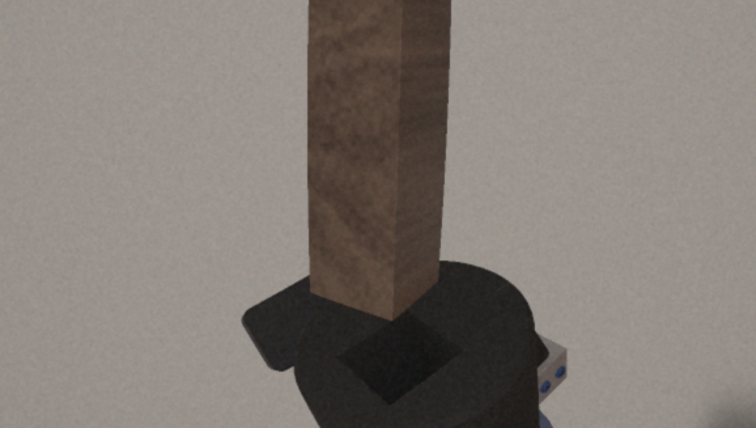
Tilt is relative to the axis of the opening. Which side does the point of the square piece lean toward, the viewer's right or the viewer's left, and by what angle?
The viewer's left, 16°
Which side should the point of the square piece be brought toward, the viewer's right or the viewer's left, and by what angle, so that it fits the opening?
The viewer's right, 16°
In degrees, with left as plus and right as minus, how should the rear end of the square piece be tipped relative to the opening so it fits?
+16°
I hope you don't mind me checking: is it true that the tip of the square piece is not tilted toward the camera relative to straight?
No
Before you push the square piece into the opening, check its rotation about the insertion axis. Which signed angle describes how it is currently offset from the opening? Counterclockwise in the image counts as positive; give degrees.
+23°
